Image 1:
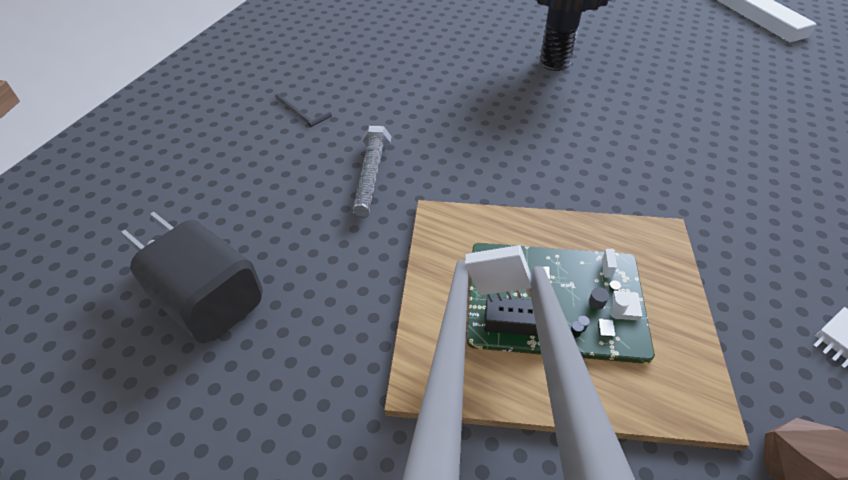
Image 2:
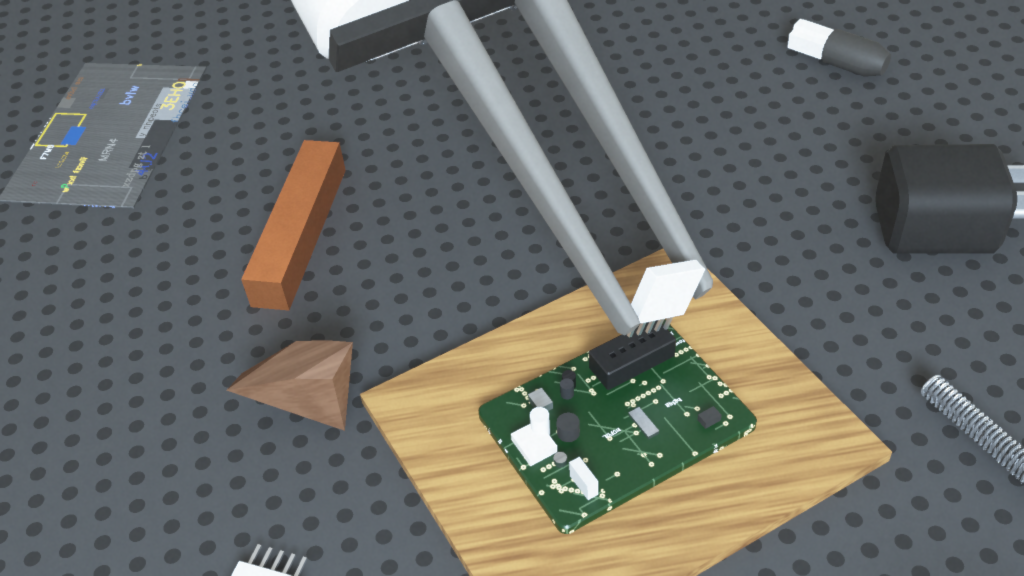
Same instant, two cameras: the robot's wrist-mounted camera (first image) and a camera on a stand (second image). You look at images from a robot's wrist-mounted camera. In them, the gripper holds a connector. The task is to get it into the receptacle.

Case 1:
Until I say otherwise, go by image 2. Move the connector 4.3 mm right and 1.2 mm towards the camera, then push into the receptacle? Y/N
No. That move goes the wrong way. Tilt the connector's rear end 17.7 degrees left and 11.6 degrees towards the camera, pivoting on its tip. Move the connector 4.3 mm left and 1.2 mm towards the camera. Then slide it straight in.
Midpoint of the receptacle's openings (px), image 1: [520, 310]
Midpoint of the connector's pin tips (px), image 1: [510, 298]
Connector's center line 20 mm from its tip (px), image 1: [495, 263]
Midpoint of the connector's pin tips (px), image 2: [647, 332]
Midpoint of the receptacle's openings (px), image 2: [632, 344]
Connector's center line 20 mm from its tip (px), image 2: [671, 280]
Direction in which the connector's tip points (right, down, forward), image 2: [-0.26, 0.76, 0.59]
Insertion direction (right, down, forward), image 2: [0.06, 0.68, 0.73]
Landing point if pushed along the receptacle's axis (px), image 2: [647, 342]
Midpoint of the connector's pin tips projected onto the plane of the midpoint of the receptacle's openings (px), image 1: [509, 305]
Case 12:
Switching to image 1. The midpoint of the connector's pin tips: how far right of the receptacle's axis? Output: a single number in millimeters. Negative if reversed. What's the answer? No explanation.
-4.4
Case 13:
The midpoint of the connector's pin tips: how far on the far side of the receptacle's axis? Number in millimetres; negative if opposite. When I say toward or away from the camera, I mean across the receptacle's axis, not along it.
0.8
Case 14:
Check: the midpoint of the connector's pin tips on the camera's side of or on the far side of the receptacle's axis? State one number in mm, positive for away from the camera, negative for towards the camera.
0.8
